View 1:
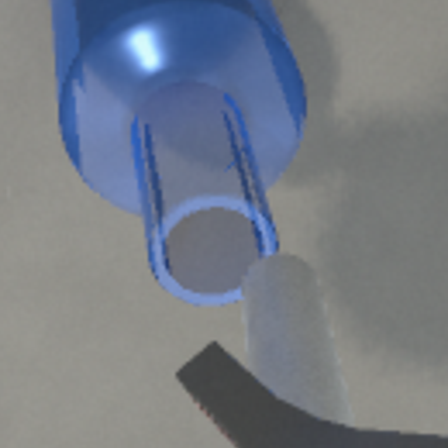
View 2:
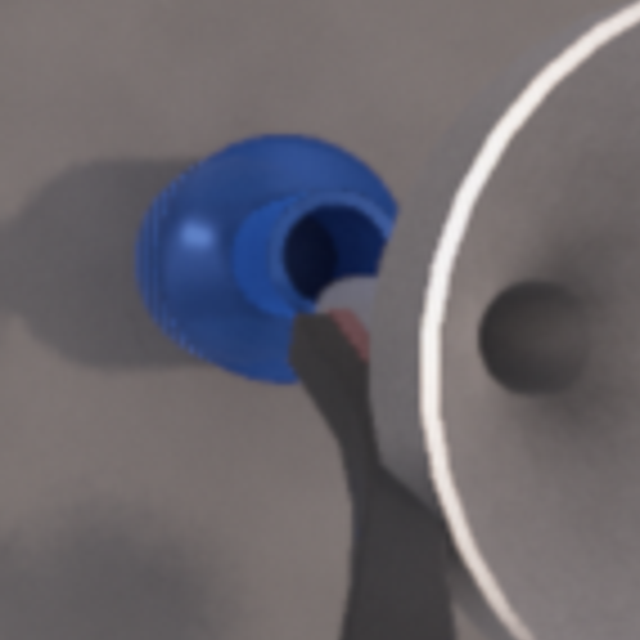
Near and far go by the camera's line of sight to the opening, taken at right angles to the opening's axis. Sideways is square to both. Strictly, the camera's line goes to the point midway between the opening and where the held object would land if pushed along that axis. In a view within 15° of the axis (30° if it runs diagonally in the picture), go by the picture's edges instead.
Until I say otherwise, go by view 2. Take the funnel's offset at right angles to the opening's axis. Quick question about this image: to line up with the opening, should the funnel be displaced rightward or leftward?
It should be displaced rightward.

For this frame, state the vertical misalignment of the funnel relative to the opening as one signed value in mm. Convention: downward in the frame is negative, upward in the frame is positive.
-8.0 mm

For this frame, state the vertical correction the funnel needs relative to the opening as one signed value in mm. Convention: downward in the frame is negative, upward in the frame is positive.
+8.0 mm

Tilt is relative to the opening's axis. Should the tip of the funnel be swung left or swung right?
It should be swung right.

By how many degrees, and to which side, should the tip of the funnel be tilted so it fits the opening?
7° to the right
